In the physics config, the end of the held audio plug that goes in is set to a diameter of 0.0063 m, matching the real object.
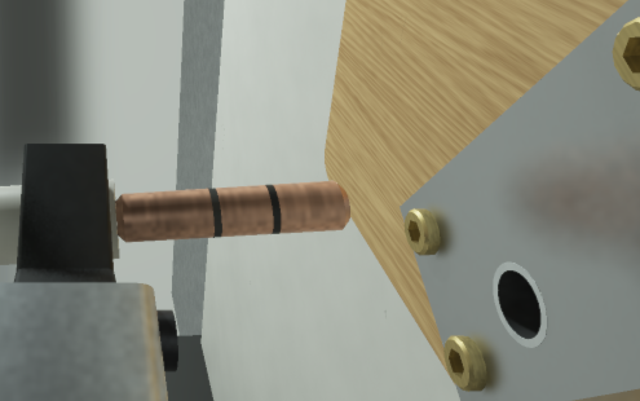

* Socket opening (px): (518, 303)
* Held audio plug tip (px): (344, 204)
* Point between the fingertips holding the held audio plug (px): (65, 195)
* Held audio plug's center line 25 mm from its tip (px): (153, 216)
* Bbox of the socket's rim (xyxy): [498, 270, 541, 339]
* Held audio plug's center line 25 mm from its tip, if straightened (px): (154, 208)
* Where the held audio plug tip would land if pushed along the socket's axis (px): (438, 202)
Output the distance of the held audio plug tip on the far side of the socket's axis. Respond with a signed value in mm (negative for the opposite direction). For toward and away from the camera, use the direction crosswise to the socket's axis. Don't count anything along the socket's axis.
+12.1
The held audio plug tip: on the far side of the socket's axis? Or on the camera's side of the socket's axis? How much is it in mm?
Far side, 12.1 mm
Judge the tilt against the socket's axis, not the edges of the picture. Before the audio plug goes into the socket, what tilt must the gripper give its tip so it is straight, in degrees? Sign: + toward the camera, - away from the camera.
-4°
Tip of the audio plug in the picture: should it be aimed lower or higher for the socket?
lower
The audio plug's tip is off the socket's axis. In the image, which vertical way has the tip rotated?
Up
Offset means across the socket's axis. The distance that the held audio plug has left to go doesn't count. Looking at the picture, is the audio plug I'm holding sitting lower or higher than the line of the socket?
higher
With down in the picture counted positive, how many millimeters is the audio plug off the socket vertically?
-11.5 mm
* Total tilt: 4°
